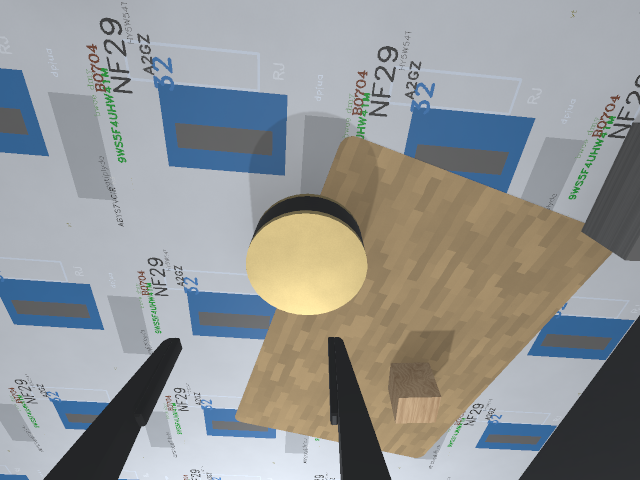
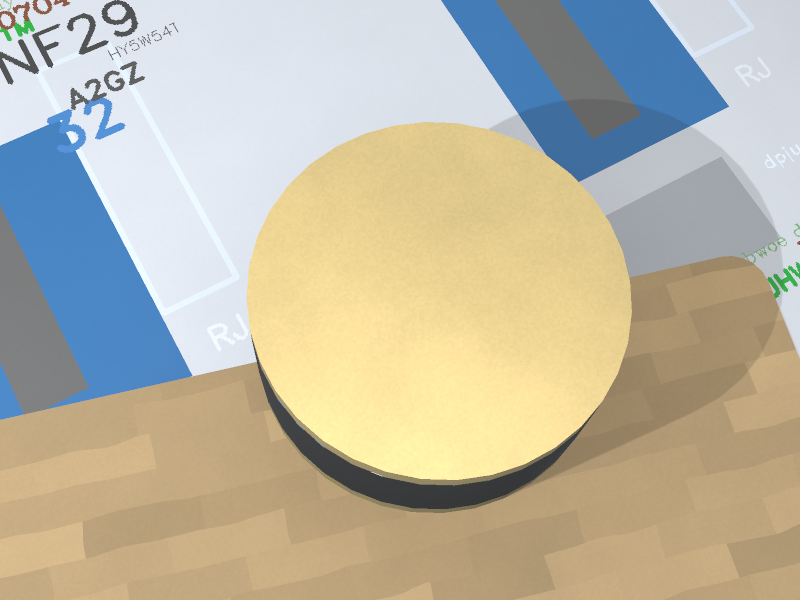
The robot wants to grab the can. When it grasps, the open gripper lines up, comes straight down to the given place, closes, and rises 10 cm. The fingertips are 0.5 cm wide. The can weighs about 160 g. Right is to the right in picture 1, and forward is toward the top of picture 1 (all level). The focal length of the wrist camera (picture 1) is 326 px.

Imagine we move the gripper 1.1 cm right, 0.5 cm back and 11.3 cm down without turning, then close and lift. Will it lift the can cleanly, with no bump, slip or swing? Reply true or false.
false

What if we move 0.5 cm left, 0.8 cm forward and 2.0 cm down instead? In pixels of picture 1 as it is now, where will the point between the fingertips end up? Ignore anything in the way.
[249, 286]

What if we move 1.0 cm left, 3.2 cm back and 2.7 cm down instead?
[249, 346]
